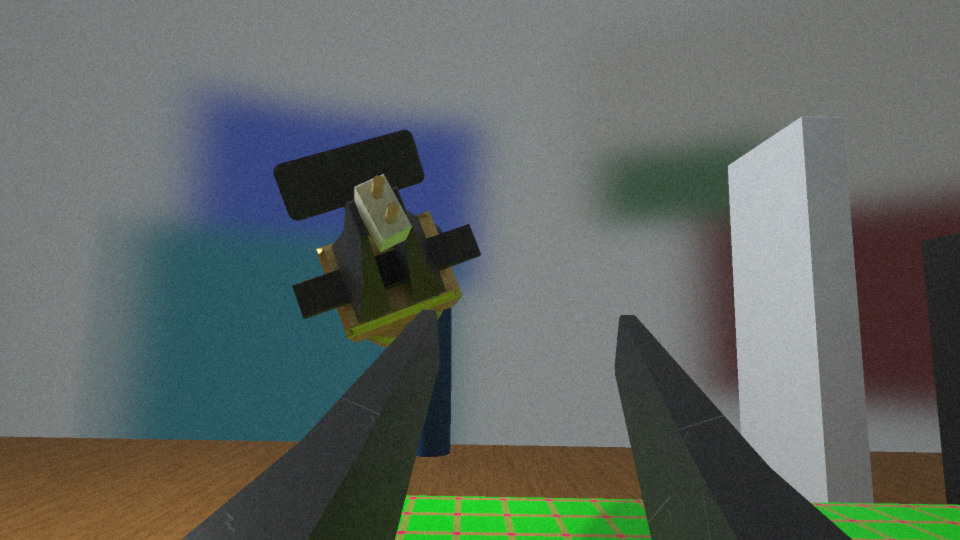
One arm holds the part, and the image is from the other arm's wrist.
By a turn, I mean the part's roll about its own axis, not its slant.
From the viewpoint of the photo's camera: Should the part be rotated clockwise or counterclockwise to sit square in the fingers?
Clockwise
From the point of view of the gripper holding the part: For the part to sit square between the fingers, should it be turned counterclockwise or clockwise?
Counterclockwise
